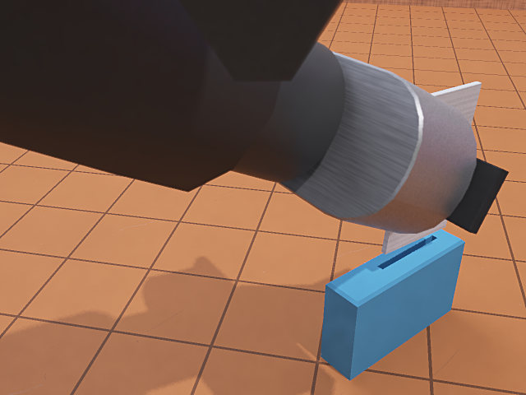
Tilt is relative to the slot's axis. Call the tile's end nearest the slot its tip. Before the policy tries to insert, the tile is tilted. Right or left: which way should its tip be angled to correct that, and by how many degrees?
Right, 3 degrees

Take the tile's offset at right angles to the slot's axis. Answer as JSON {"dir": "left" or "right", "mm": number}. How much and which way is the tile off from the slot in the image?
{"dir": "right", "mm": 2}

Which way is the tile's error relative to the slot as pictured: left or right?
Right

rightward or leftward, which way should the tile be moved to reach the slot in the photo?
leftward

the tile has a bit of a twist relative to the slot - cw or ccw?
cw

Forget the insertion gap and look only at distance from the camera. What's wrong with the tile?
Too close to the camera.

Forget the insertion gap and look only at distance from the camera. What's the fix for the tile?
Move it away from the camera.

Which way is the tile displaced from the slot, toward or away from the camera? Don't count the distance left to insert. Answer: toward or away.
toward
